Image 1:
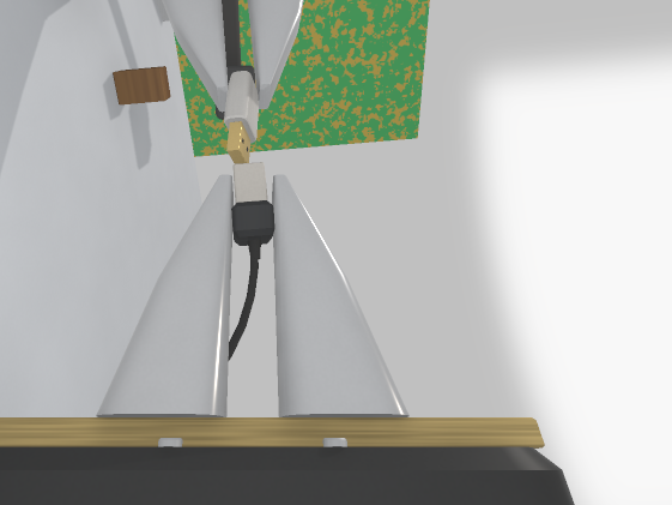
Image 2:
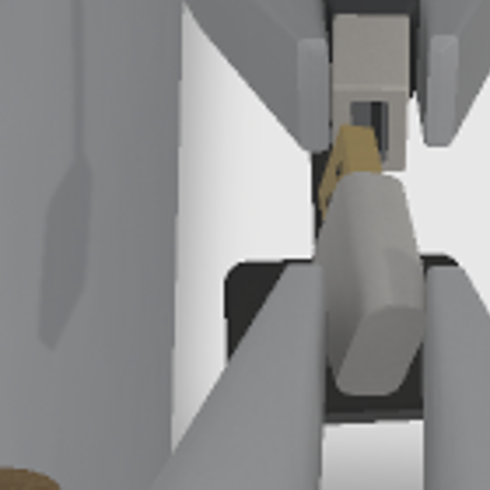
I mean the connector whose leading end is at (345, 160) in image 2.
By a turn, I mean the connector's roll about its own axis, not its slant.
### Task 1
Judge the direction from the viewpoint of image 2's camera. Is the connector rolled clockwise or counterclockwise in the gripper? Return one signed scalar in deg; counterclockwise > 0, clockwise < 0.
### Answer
-16
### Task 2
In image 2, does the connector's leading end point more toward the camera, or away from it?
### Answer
away
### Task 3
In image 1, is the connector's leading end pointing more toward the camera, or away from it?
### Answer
toward
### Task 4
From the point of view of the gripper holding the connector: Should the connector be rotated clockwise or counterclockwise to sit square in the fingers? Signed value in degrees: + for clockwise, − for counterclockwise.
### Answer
-16
